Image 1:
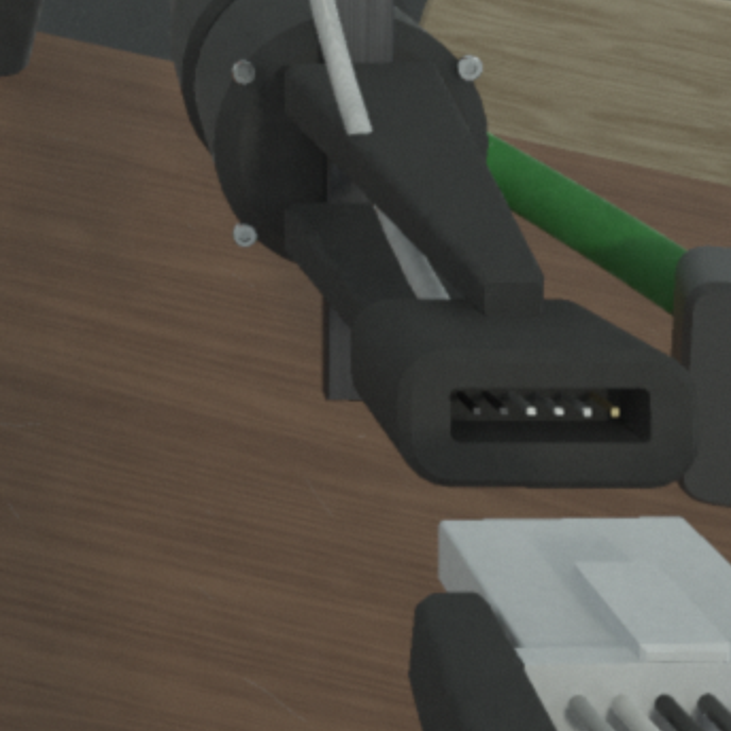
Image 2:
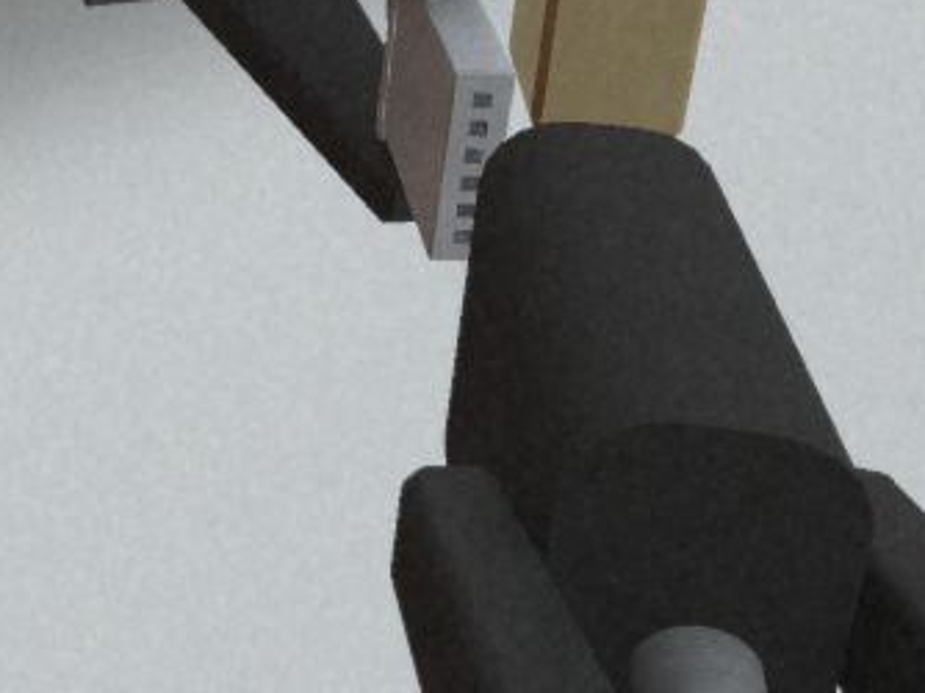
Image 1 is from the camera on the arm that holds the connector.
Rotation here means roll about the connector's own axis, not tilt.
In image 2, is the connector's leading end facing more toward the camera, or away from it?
Toward
